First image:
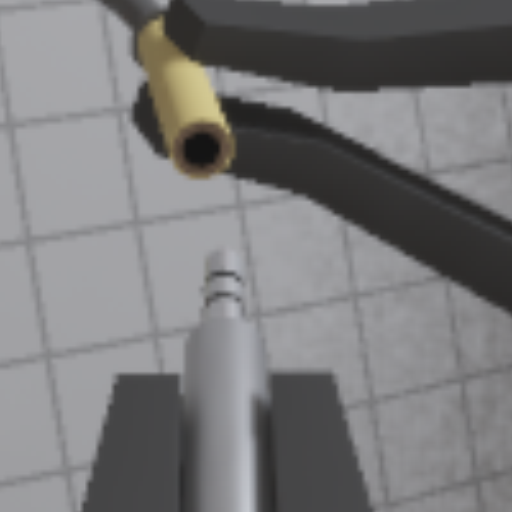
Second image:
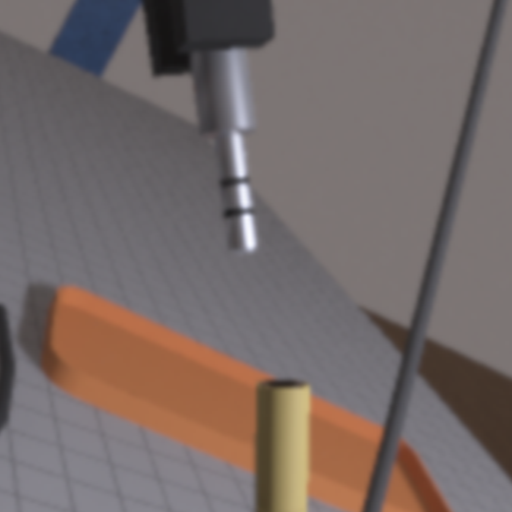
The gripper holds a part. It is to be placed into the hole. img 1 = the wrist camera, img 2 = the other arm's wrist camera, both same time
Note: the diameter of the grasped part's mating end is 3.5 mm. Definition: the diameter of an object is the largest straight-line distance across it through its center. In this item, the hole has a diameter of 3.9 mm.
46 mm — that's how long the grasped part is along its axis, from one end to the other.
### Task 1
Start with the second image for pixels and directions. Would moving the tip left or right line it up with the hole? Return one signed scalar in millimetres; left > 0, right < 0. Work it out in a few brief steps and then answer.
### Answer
Tip at (243, 253), hole at (282, 384)
Gap along the axis ≈ 15.6 mm
Pushed straight in, it lands at (242, 386)
Its miss has a component of 40.4 px left
Scale that way ≈ 8.47 px/mm
Offset = 40.4 / 8.47 = 4.8 mm
Answer: -4.8

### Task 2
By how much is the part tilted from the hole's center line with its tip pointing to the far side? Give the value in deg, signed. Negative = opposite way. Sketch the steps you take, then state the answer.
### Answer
If it were straight, the part would be seen about 86° from end-on
It's seen about 91° from end-on
Its back end leans 91 - 86 = 5° to the far side, so its tip points to the near side
Answer: -5

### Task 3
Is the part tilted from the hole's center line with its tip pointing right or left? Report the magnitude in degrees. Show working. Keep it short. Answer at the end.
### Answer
Tip at (243, 253)
20 mm back along its center line: (221, 83)
If it were straight, that would be at (246, 79)
The difference has a component of 24.9 px left
At about 8.69 px/mm, that's 24.9 / 8.69 = 2.9 mm
Its back end leans asin(2.9 / 20) = 8° that way, so its tip points right
Answer: Right, 8 degrees

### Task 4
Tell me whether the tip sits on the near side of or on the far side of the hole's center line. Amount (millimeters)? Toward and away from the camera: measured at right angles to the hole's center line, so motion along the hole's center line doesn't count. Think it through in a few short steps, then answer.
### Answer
The second image: tip at (243, 253), hole at (282, 384)
The first image: tip at (223, 262), hole at (201, 149)
Let g be the gap along the axis, d the offset away from the second image's camera, and s the offset to the right in the second image
s ≈ -4.8 mm
In the second image it looks 14.9 mm out along the axis: 0.98 g + 0.2 d = 14.9
In the first image it looks -1.5 mm across the axis (right is positive): -0.81 d + 0.59 s = -1.5
Solving: g = 15.5 mm, d = -1.6 mm
Answer: Near side, 1.6 mm
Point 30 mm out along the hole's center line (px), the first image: (247, 280)
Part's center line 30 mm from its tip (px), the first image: (226, 471)
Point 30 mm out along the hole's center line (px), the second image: (286, 129)
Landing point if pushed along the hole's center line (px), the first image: (201, 196)

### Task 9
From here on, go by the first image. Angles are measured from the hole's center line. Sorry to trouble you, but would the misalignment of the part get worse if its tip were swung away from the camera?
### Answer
No

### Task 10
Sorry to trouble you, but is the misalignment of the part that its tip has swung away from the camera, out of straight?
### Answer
No

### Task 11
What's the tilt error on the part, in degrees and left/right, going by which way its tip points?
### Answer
9° right

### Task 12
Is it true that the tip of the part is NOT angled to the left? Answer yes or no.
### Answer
yes
